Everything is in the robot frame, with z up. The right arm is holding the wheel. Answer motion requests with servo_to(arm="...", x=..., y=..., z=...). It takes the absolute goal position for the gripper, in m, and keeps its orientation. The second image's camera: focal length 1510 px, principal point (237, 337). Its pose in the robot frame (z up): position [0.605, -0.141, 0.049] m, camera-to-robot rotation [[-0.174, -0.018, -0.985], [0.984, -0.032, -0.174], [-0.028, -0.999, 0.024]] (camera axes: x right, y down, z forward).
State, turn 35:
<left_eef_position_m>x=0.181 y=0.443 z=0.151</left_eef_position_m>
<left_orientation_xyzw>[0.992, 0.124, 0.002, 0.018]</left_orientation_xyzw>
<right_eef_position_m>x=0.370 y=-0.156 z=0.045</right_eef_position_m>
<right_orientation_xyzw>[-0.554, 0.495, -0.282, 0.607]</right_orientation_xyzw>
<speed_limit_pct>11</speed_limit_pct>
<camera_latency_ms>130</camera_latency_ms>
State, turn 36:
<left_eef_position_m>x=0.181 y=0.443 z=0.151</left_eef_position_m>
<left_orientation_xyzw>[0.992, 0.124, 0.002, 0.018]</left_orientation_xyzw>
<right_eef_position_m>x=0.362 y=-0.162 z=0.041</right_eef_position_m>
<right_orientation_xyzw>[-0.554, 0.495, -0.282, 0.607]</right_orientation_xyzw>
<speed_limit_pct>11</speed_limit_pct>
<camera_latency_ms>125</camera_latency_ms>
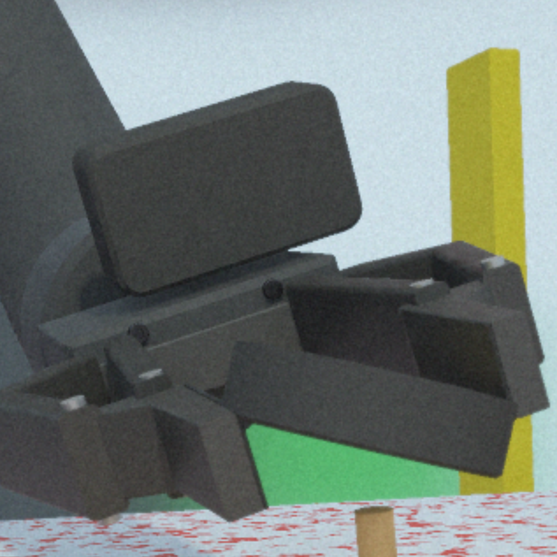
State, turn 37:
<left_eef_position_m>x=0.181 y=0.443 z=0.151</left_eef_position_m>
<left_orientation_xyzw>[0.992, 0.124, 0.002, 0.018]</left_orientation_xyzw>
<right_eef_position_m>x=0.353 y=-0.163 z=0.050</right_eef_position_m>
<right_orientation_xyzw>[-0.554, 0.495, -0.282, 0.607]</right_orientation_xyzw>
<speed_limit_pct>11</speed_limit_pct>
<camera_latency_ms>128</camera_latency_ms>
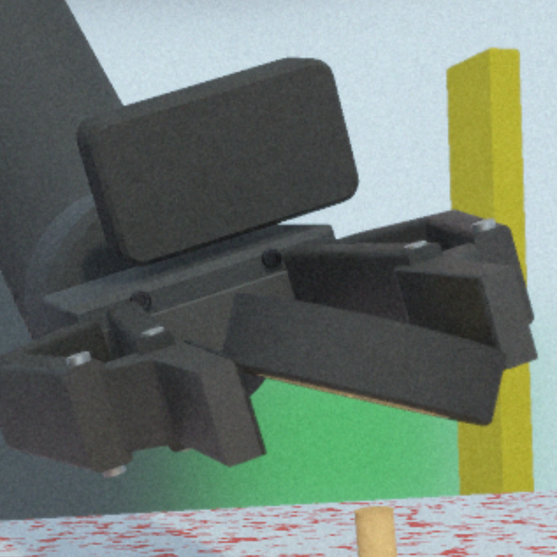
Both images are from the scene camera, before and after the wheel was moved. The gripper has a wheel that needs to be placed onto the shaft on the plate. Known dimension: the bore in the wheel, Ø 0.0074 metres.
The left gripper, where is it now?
x=0.181 y=0.443 z=0.151
